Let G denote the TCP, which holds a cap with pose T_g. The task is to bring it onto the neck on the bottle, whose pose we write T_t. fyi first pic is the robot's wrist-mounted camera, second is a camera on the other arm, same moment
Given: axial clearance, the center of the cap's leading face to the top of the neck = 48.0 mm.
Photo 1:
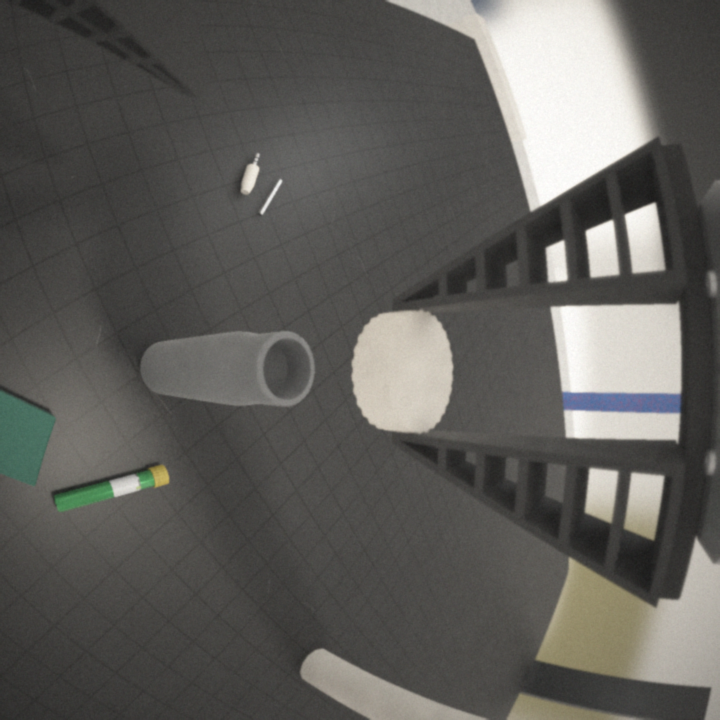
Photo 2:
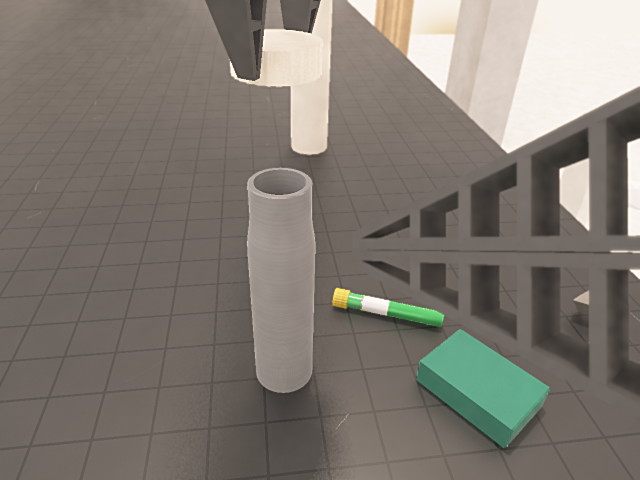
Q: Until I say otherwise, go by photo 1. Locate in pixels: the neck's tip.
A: (288, 369)
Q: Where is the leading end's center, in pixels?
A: (390, 371)
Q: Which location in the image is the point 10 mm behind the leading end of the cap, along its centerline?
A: (418, 371)
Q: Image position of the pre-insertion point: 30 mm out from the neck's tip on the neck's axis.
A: (345, 369)
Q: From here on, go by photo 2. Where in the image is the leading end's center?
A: (276, 72)
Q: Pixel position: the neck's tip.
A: (279, 181)
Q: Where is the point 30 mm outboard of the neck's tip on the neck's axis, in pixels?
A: (278, 117)
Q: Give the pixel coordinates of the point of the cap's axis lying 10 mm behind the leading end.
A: (276, 45)
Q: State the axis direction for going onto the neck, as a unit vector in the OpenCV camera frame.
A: [-0.03, 0.82, 0.57]
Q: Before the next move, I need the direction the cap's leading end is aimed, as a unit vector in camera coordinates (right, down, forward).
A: [-0.03, 0.82, 0.57]
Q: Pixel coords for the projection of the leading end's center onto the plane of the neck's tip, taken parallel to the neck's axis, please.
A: (279, 180)
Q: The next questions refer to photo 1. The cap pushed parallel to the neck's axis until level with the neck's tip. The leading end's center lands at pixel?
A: (289, 370)
